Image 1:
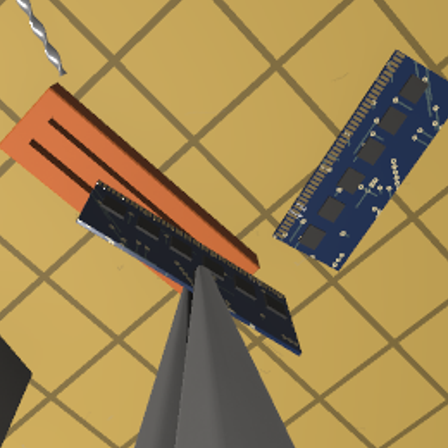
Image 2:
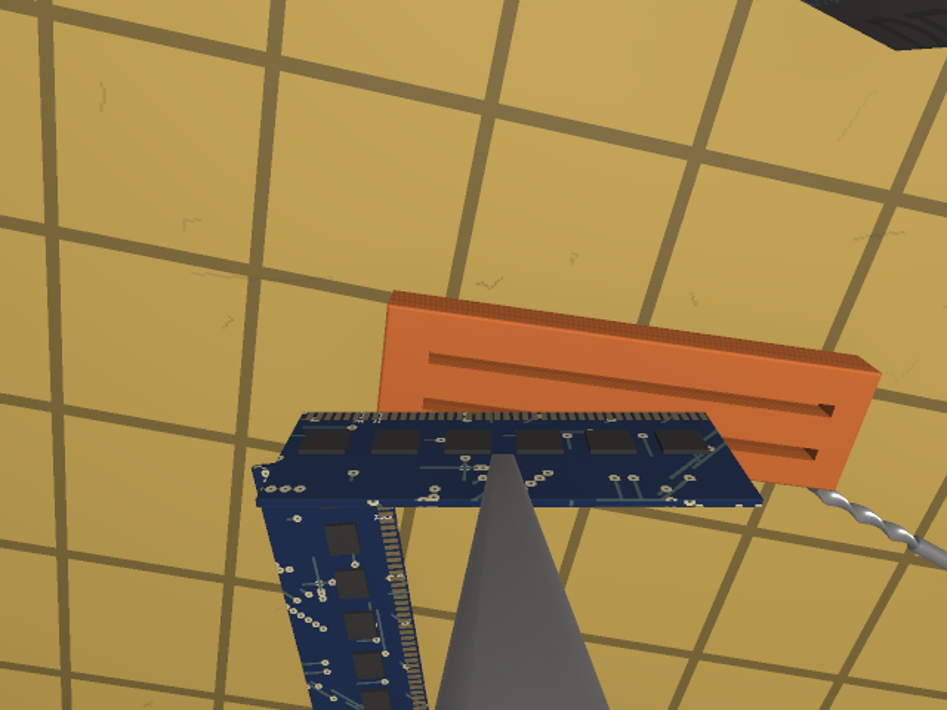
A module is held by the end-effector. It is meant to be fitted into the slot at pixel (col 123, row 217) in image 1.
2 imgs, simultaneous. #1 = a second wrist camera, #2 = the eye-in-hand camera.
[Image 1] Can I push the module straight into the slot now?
Not yet. Turn the module 8.4 degrees clockwise, as seen from its rear end. Move the module 28 mm to the left and 6 mm toward the viewer. Then slide it straight in.
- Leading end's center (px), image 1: [194, 240]
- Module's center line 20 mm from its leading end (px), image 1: [194, 269]
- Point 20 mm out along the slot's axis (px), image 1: [114, 243]
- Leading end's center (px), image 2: [504, 414]
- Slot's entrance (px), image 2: [634, 384]
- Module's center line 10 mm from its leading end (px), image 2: [505, 437]
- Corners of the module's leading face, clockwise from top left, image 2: [313, 411], [694, 411], [694, 417], [313, 417]
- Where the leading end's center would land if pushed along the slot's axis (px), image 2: [503, 414]
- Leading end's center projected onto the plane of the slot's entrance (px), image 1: [194, 240]
